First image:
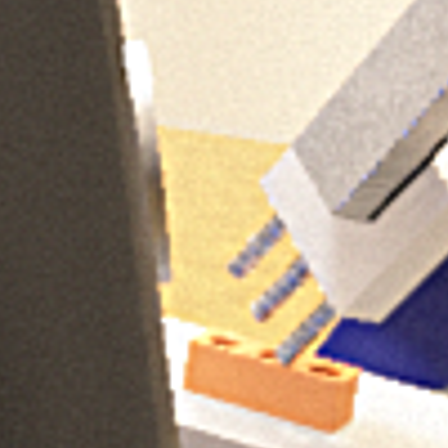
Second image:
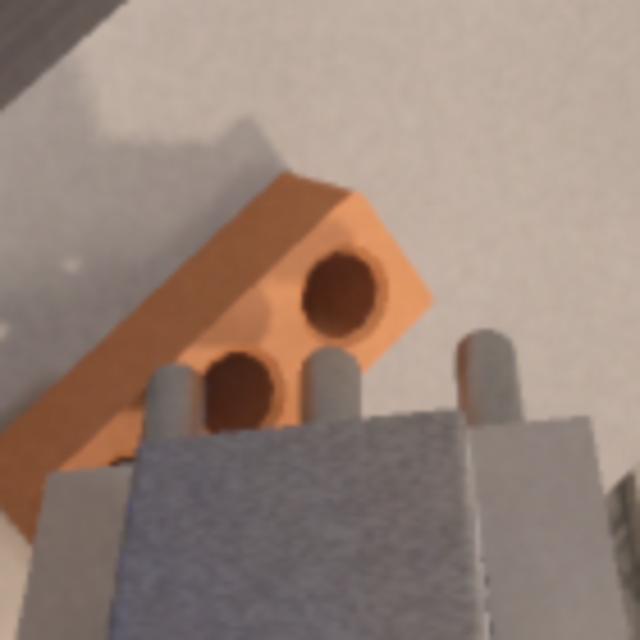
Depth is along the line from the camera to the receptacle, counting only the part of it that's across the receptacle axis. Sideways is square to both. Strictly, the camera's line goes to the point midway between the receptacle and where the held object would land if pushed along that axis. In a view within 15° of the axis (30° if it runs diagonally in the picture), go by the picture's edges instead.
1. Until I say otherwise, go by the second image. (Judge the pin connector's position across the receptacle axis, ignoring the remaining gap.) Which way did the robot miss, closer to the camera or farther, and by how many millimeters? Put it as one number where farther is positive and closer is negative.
+1.3 mm
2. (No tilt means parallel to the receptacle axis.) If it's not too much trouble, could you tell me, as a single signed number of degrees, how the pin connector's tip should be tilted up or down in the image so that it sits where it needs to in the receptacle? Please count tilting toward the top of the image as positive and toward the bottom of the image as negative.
-28°
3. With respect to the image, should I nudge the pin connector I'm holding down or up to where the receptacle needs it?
down
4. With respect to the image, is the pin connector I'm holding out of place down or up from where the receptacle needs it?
up
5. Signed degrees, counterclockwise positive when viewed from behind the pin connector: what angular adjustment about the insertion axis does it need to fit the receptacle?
+25
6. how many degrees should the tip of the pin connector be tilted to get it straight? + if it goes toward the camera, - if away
+20°
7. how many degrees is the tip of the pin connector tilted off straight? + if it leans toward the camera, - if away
-20°
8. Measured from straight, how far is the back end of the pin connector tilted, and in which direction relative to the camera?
20°, toward the camera
